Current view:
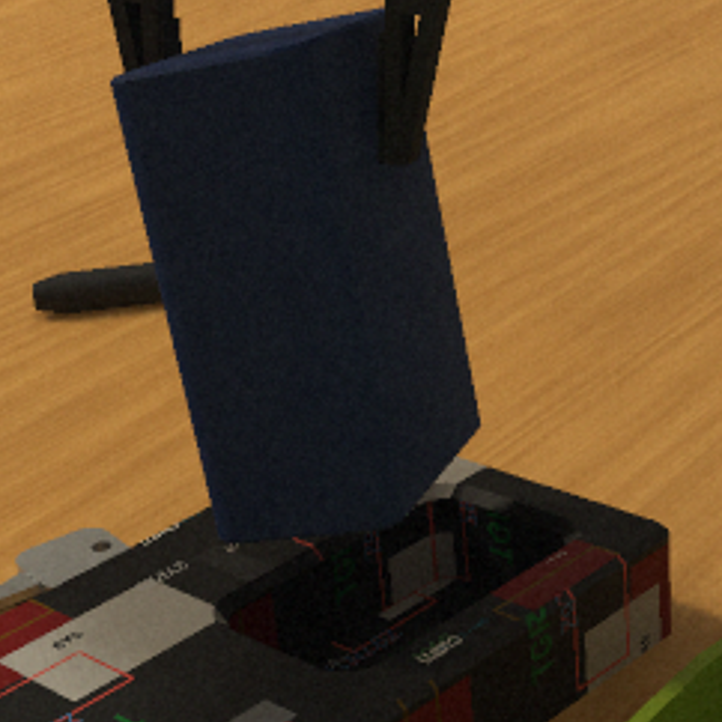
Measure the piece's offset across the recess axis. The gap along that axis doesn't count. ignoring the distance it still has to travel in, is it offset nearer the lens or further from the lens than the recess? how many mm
further from the lens, 3.6 mm

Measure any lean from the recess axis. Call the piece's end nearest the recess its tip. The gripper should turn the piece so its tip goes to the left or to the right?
So the tip goes to the left.

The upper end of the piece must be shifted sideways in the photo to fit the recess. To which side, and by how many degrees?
Right, 5°

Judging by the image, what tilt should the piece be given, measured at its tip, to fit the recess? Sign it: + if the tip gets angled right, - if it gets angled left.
-5°

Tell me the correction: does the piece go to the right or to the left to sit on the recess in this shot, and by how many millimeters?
To the right, 5.0 millimeters

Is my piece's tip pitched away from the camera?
No.

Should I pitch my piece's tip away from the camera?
Yes.
